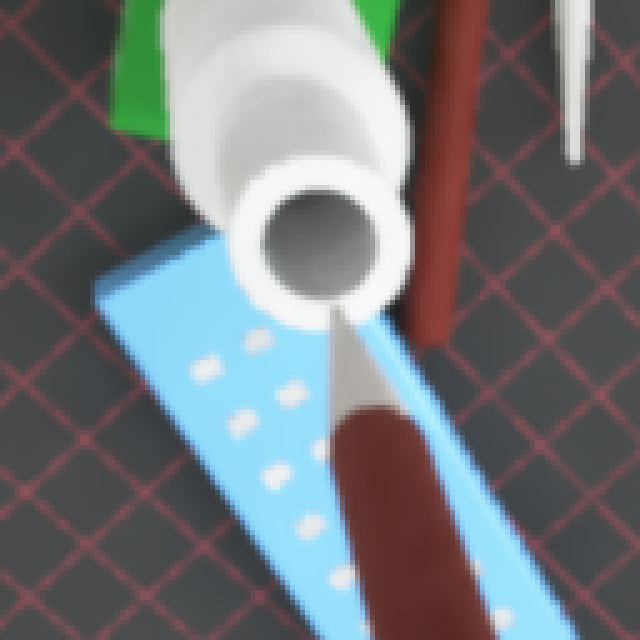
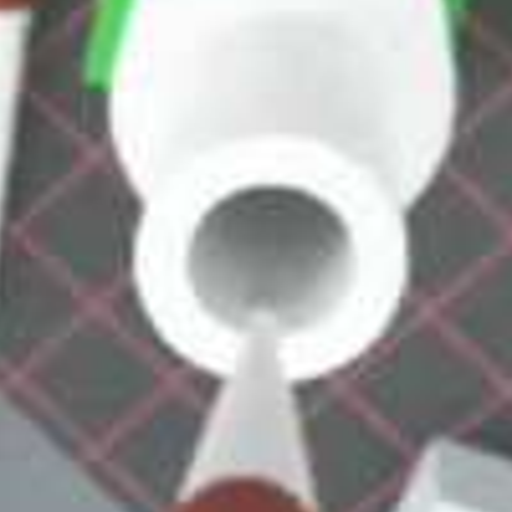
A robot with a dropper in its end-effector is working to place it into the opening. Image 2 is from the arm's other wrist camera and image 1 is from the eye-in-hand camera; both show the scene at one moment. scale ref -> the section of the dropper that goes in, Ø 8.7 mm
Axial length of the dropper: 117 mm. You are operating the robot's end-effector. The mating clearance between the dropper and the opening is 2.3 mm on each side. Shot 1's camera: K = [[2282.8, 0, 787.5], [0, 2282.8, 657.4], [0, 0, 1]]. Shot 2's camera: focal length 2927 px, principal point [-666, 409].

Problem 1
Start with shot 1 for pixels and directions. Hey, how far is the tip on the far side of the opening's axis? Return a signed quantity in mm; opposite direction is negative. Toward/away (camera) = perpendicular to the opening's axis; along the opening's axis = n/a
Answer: 2
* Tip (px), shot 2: [263, 320]
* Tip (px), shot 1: [335, 311]
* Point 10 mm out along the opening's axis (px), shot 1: [327, 269]
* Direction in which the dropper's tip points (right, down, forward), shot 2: [0.31, -0.34, 0.89]
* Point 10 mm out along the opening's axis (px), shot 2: [267, 300]
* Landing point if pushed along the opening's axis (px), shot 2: [268, 241]
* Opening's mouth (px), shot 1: [320, 245]
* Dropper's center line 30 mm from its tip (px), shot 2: [250, 467]
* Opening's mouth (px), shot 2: [269, 262]
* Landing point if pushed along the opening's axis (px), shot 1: [321, 259]
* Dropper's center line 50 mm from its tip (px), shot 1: [386, 480]
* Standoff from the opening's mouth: 20 mm
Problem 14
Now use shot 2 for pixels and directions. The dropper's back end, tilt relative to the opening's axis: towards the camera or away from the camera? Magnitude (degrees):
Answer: 0°
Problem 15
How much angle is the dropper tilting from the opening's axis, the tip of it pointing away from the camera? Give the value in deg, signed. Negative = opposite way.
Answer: 0
